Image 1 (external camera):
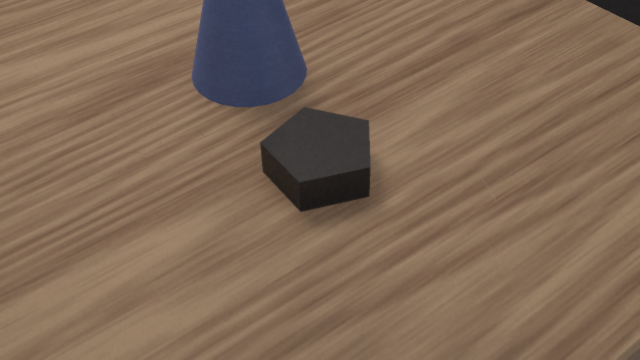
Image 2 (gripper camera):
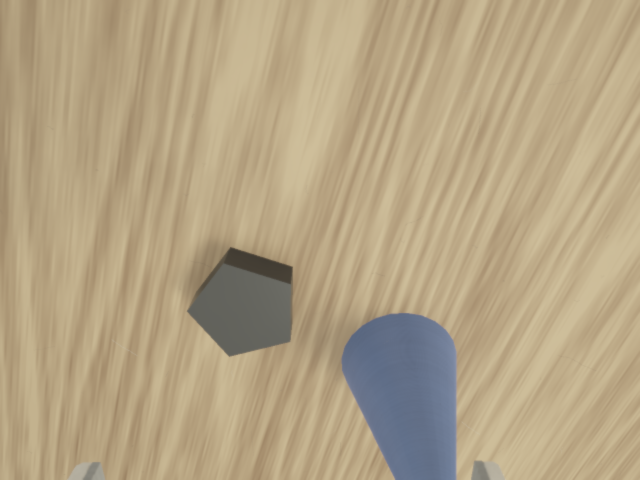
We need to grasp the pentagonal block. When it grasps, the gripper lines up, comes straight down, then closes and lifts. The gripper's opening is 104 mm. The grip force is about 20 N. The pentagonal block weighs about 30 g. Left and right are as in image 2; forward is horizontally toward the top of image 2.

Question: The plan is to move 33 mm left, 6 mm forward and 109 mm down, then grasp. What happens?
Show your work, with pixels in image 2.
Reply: Open fingertips: (129, 272) and (341, 271)
Their height above the table: 7 mm
Way in: clear.
The fingers overlap it by 11 mm from their tips.
Width at the pads: 38 mm
Once gripped, the pads press on it about 20° from head-on.
Weight: about 30 g
Center of mass: (246, 302), 17 mm horizontally from the middle of where it's gripped
The pads can hold that.
Answer: It's held firmly, and lifts cleanly.
